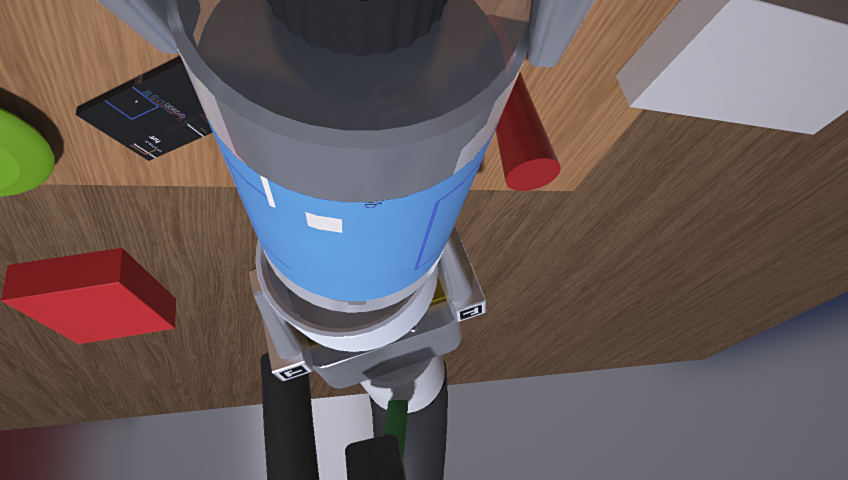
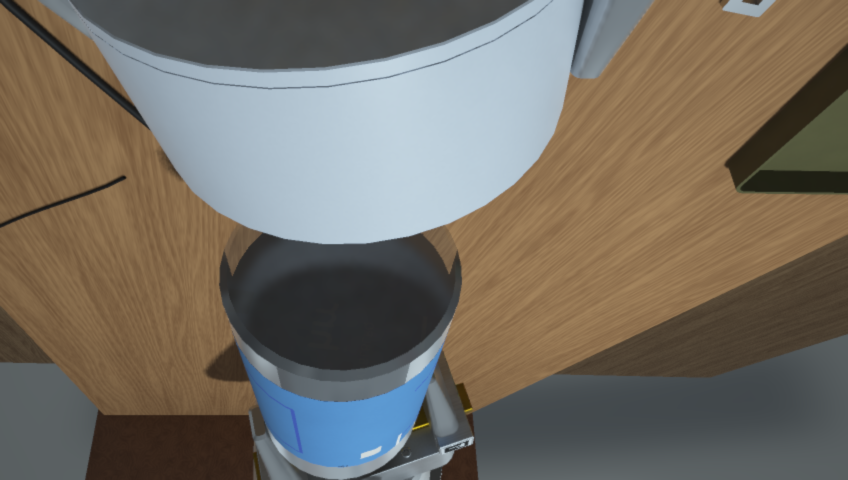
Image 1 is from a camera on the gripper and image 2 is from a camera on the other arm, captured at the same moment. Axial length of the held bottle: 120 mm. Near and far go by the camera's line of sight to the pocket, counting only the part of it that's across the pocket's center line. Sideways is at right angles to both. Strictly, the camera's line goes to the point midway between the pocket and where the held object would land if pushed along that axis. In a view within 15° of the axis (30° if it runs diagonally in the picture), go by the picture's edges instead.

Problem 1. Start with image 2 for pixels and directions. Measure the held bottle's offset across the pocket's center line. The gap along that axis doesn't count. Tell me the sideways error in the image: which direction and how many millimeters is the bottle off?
Left, 13.9 mm
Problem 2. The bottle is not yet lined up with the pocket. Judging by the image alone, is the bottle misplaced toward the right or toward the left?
Toward the left
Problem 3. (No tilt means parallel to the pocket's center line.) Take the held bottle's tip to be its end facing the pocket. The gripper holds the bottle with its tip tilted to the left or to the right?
The tip is tilted to the right.
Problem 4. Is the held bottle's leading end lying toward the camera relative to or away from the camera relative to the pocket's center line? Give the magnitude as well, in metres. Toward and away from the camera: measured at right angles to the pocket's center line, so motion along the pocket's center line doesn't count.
Toward, 0.0087 m
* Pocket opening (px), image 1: x=344, y=247
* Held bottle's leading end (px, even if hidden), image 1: x=355, y=224
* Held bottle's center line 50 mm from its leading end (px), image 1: x=355, y=152
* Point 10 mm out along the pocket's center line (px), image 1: x=339, y=239
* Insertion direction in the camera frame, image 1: [0.06, 0.34, 0.94]
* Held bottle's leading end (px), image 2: x=344, y=262
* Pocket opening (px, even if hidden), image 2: x=362, y=78
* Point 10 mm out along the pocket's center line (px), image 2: x=369, y=115
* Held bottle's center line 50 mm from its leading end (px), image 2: x=343, y=341
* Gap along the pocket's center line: 0.0500 m
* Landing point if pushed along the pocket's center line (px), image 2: x=299, y=125
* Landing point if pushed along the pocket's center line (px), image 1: x=375, y=267
